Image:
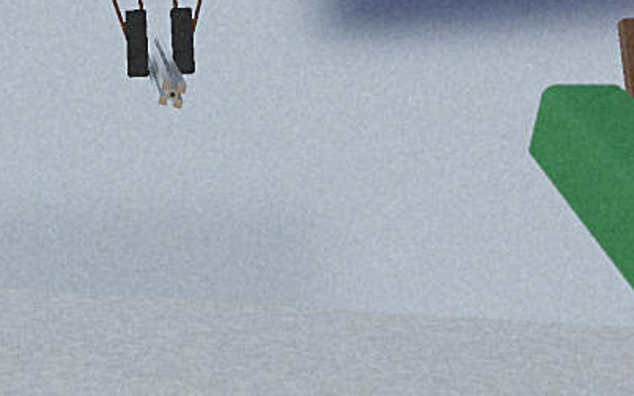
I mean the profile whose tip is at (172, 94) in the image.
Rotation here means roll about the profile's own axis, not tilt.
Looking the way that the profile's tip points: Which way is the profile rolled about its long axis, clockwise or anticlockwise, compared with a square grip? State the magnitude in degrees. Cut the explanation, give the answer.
anticlockwise, 16°
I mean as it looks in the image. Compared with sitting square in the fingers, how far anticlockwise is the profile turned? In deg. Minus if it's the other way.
-16
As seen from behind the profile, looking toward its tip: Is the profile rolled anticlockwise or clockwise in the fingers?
anticlockwise
